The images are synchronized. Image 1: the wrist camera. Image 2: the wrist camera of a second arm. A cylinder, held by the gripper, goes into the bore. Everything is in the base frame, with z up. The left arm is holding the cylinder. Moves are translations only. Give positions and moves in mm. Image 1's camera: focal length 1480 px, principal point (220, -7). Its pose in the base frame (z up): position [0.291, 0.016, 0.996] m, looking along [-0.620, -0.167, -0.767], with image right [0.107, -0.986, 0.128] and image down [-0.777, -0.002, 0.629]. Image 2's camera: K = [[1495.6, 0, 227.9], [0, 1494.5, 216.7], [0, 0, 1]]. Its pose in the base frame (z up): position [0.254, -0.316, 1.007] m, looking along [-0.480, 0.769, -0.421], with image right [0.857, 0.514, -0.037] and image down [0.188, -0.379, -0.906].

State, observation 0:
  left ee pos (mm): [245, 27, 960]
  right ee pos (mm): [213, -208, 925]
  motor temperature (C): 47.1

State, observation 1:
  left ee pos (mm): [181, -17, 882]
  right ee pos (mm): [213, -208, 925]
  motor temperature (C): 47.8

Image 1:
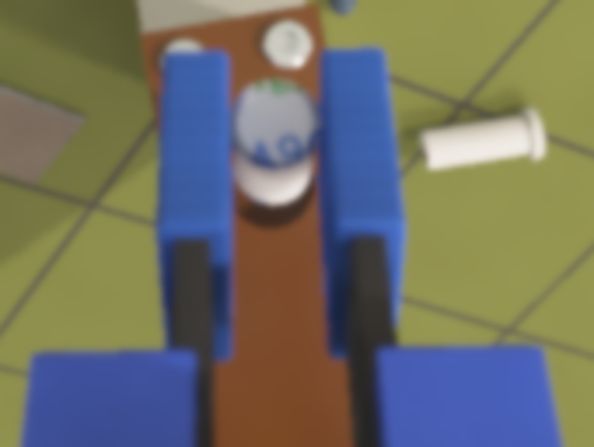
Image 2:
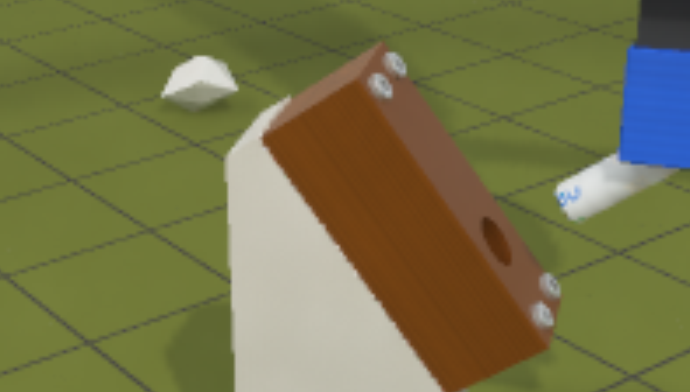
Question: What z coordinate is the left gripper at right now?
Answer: 882 mm
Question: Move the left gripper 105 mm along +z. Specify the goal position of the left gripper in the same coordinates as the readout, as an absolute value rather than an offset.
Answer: [181, -17, 987]
